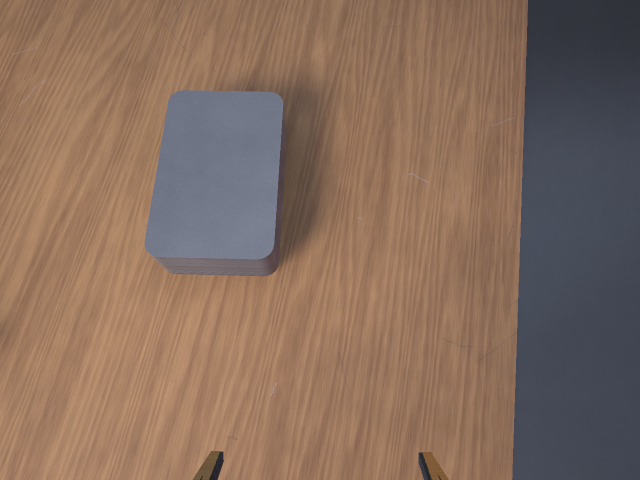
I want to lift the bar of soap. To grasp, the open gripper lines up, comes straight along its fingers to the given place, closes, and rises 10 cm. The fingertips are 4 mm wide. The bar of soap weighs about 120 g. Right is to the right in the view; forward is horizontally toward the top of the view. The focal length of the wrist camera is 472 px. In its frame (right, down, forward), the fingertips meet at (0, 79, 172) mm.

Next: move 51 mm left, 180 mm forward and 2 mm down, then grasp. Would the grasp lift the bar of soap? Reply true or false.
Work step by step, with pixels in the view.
Open fingertips: (148, 64) and (289, 64)
Their height above the table: 42 mm
Way in: clear.
Between the pads: nothing. They close 28 mm to the side of it.
Answer: false
